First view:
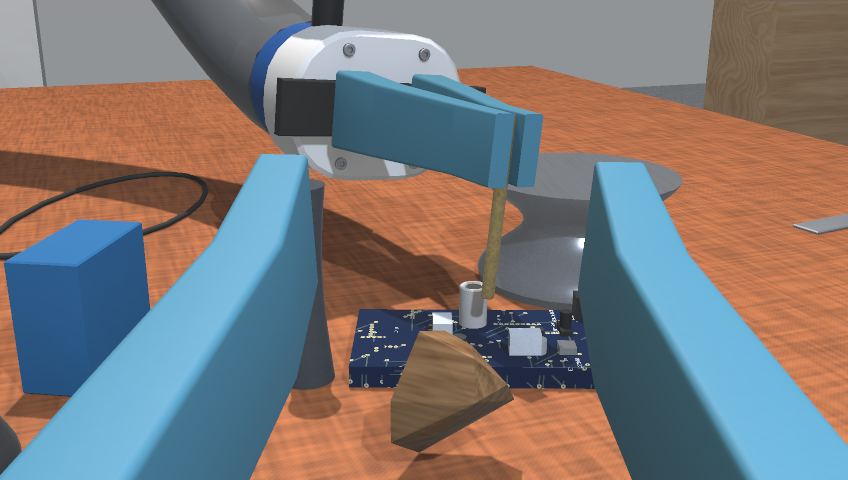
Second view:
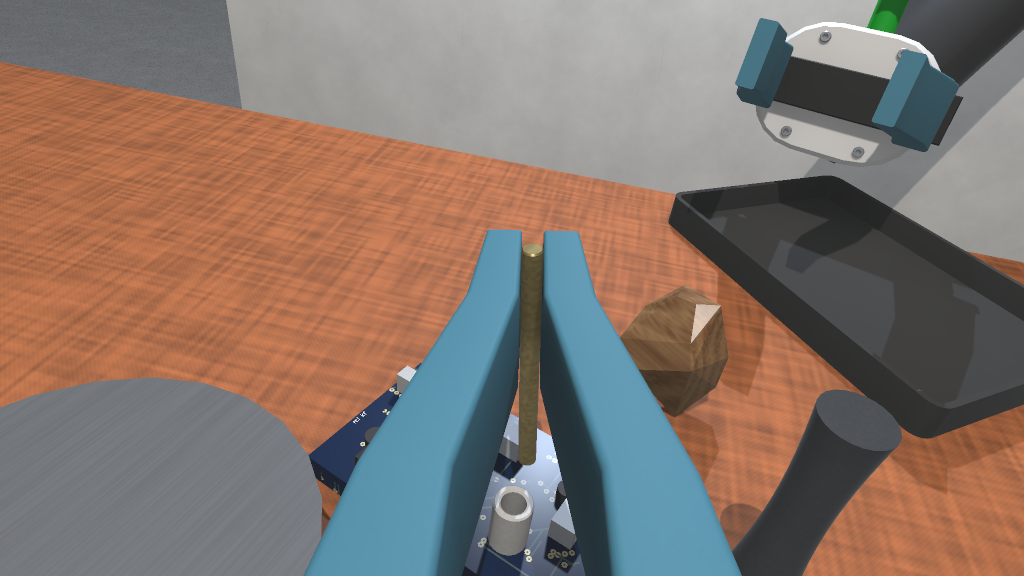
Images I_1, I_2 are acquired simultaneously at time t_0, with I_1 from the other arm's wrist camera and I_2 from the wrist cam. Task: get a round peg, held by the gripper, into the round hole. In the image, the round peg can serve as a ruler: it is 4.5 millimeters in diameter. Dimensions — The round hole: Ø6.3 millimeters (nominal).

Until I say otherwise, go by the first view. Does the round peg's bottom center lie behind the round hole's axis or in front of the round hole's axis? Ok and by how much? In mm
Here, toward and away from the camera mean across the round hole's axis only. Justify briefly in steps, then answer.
The first view: bottom at (487, 297), round hole at (473, 285)
The second view: bottom at (527, 459), round hole at (514, 502)
Let g be the gap along the axis, d the offset away from the first view's camera, and s the offset to the right in the first view
s ≈ 4.9 mm
In the first view it looks -4.0 mm out along the axis: 0.93 g + 0.36 d = -4.0
In the second view it looks 10.7 mm out along the axis: 0.58 g - 0.72 d + 0.38 s = 10.7
Solving: g = 0.3 mm, d = -12.0 mm
=> in front, 12.0 mm
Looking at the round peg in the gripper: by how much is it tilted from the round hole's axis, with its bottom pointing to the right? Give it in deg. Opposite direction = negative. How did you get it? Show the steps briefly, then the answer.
Bottom at (487, 297)
30 mm back along its center line: (497, 211)
If it were straight, that would be at (489, 212)
The difference has a component of 8.0 px to the right
At about 3.04 px/mm, that's 8.0 / 3.04 = 2.6 mm
Its top leans asin(2.6 / 30) = 5° that way, so its bottom points to the left
=> -5
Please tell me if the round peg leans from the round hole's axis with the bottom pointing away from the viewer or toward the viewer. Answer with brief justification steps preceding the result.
Bottom at (487, 297)
30 mm back along its center line: (497, 211)
If it were straight, that would be at (489, 212)
The difference has a component of 1.4 px away from the viewer
At about 0.84 px/mm, that's 1.4 / 0.84 = 1.7 mm
Its top leans asin(1.7 / 30) = 3° that way, so its bottom points toward the viewer
=> toward
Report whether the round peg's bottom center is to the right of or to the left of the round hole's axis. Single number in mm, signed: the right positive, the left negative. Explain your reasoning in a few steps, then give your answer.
Bottom at (487, 297), round hole at (473, 285)
Gap along the axis ≈ 0.4 mm
Pushed straight in, it lands at (487, 298)
Its miss has a component of 14.0 px to the right
Scale that way ≈ 2.89 px/mm
Offset = 14.0 / 2.89 = 4.8 mm
=> 4.8
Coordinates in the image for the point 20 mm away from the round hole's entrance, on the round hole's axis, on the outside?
(474, 231)
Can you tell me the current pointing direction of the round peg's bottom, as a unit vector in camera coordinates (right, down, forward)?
[-0.09, 0.96, 0.26]
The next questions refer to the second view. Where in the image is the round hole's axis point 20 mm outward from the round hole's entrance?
(524, 446)
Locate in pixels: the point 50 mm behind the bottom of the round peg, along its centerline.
(531, 300)
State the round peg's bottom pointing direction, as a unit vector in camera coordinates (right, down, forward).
[0.00, 0.81, 0.58]
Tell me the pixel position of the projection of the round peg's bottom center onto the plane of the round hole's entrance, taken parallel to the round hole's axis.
(526, 460)
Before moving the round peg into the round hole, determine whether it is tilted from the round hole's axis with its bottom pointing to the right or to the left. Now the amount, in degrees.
right, 6°
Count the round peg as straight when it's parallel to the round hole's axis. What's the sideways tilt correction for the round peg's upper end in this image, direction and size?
Right, 6°
